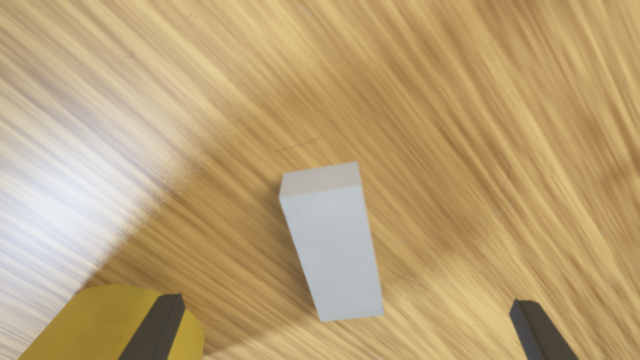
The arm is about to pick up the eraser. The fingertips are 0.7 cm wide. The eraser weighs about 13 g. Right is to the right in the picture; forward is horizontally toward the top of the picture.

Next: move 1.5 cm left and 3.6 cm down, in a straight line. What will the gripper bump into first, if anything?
The table
